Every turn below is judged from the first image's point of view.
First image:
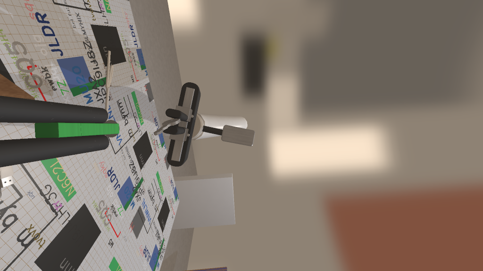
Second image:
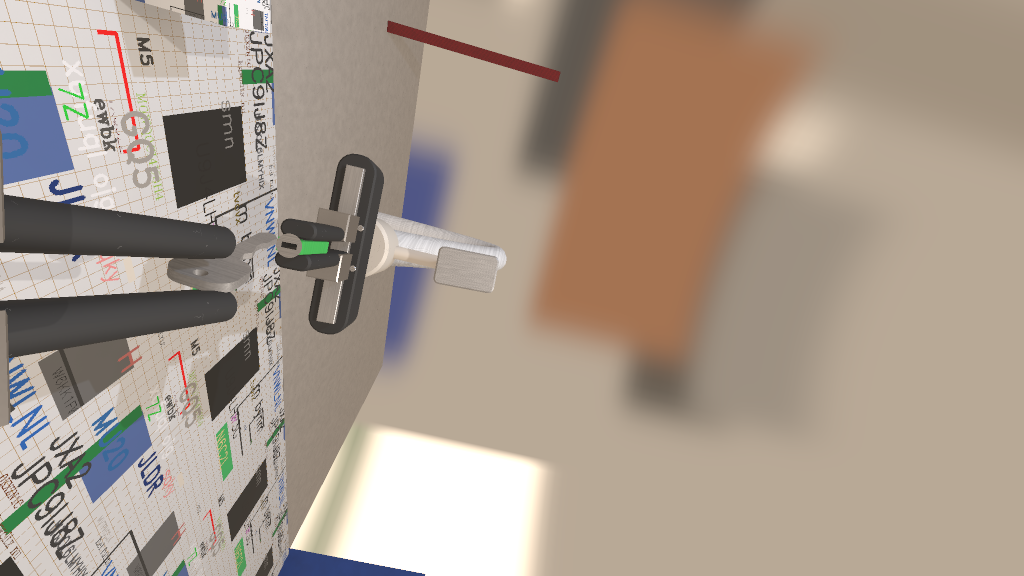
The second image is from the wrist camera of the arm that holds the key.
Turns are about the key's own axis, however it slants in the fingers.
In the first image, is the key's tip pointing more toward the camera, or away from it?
toward
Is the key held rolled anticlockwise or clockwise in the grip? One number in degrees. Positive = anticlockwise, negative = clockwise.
22.3
